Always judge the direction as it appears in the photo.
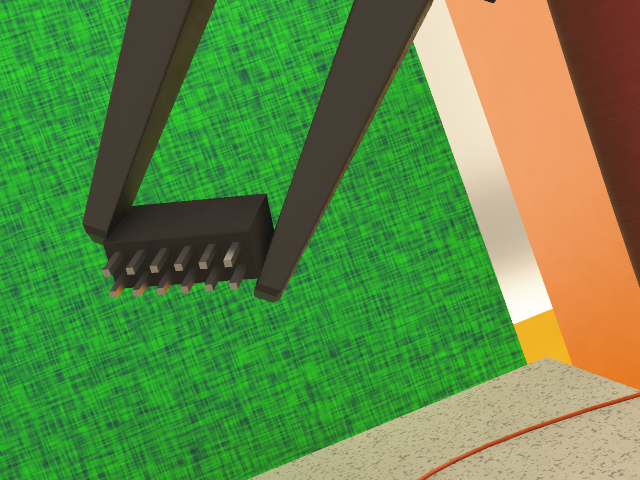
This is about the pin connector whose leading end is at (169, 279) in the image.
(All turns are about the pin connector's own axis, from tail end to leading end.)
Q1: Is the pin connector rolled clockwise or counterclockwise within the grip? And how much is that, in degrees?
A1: counterclockwise, 26°
